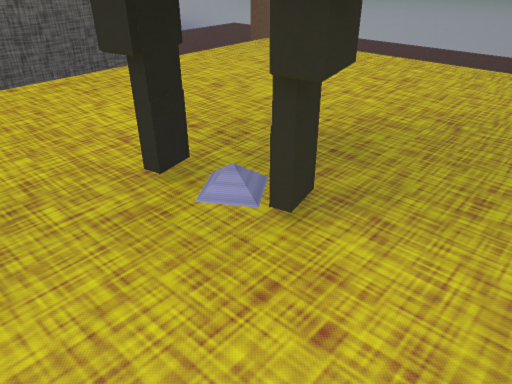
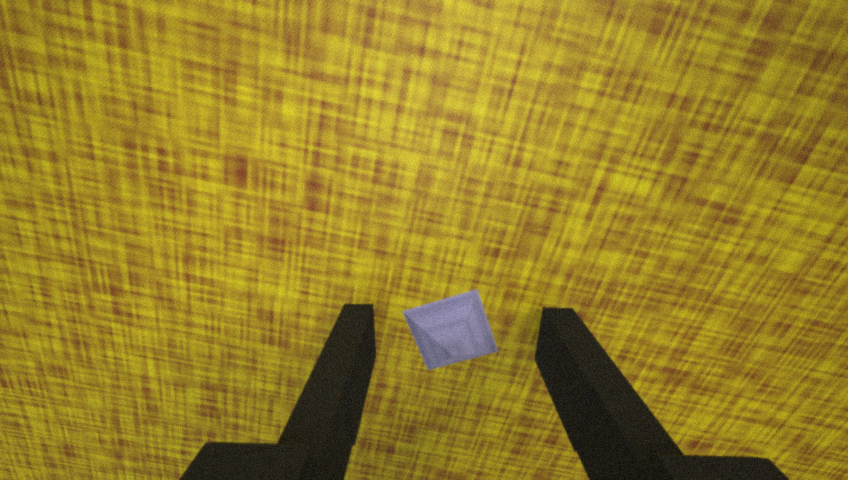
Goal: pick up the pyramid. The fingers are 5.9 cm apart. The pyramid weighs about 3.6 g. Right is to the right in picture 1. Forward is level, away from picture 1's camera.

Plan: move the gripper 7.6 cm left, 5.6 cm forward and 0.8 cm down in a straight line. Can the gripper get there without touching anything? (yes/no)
no
